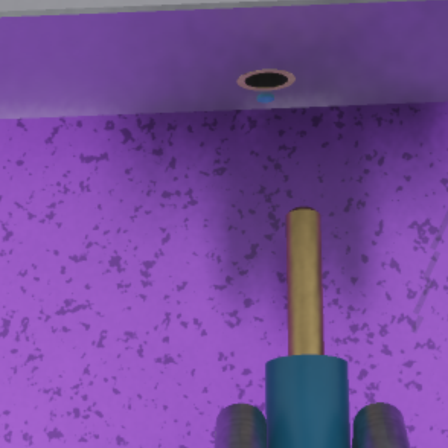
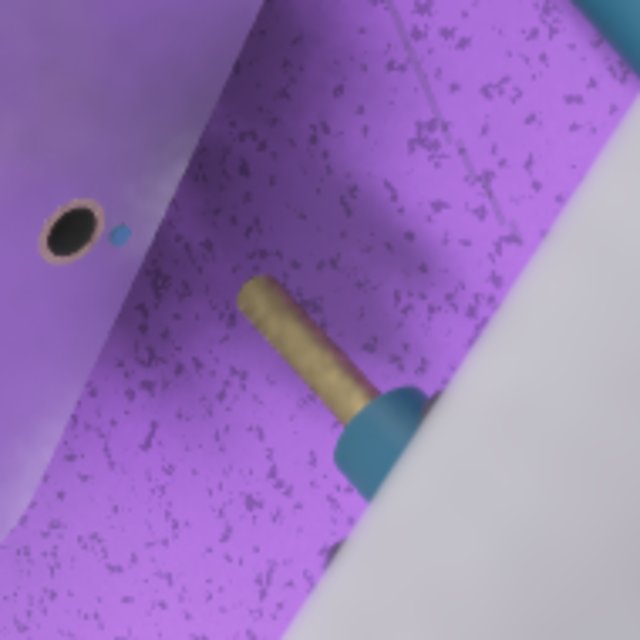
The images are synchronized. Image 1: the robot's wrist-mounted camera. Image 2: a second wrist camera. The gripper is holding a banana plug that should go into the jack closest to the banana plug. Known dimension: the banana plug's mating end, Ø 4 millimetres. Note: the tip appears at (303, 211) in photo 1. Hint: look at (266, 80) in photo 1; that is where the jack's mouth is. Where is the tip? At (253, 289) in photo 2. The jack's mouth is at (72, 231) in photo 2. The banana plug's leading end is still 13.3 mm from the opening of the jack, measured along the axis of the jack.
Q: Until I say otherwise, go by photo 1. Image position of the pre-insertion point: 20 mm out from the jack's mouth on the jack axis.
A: (274, 259)

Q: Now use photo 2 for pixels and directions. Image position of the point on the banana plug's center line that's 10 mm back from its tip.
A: (322, 366)

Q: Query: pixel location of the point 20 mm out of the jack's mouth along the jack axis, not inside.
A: (236, 380)

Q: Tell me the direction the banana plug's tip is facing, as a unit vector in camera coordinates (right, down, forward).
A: [-0.64, -0.68, 0.36]

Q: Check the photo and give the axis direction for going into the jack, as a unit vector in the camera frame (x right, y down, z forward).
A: [-0.73, -0.64, 0.24]

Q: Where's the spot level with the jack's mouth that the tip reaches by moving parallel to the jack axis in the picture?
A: (147, 197)

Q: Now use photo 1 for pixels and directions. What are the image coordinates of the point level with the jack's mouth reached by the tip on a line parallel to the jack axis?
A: (297, 99)

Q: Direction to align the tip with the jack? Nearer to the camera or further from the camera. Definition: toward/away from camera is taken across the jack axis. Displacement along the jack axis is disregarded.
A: Nearer

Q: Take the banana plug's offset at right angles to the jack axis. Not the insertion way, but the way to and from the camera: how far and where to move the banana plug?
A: 7 mm closer to the camera

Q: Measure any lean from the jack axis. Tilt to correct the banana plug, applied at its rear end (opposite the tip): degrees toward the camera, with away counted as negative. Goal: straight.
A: -9°

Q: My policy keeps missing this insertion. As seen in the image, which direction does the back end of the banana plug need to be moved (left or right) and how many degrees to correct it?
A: Right, 2 degrees

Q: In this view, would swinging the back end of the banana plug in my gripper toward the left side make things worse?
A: Yes

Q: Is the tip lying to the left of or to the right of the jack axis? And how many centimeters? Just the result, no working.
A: Right, 0.3 cm

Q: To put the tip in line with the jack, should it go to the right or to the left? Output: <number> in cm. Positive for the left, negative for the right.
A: 0.3

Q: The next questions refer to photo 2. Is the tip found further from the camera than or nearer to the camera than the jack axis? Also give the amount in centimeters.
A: Further, 0.4 cm

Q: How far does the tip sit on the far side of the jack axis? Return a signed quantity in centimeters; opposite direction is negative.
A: 0.4

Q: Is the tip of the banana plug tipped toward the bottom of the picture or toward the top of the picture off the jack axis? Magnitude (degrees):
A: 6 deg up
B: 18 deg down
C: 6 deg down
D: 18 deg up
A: A
